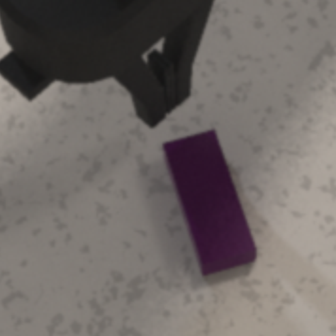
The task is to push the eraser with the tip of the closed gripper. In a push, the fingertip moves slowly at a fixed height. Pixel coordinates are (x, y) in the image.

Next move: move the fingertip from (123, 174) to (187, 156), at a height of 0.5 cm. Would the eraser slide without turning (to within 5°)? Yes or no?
No
